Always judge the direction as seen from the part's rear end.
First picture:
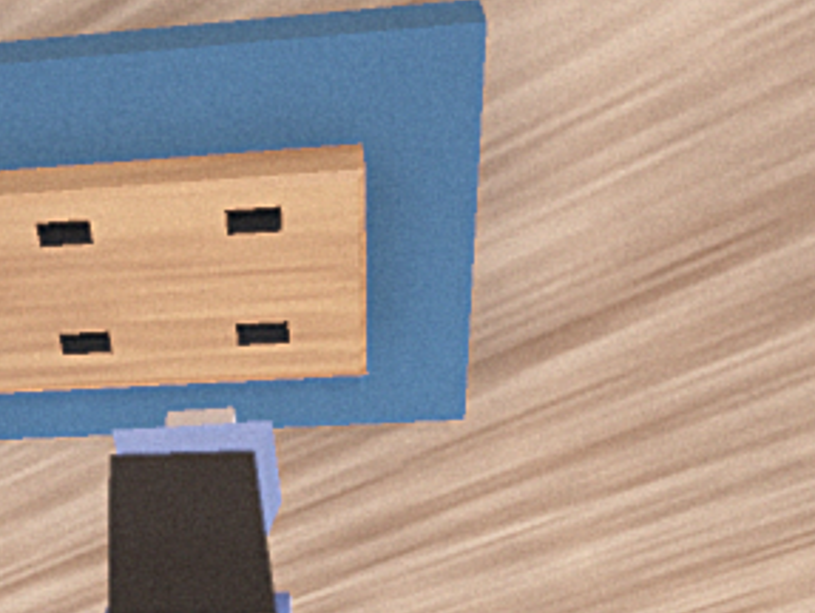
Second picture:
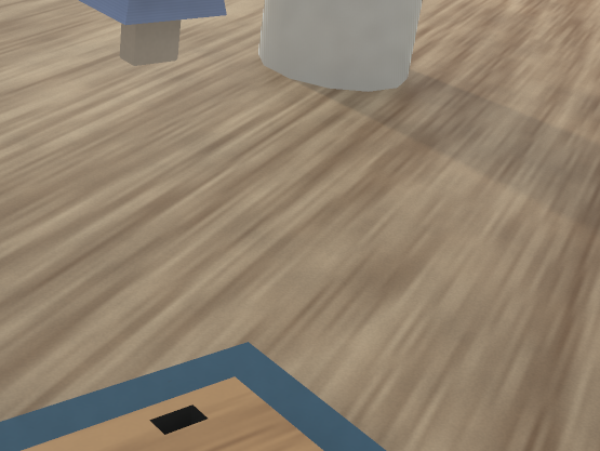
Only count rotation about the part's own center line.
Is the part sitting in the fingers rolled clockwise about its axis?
no
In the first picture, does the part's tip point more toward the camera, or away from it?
away
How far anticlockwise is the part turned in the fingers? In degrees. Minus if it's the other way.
8
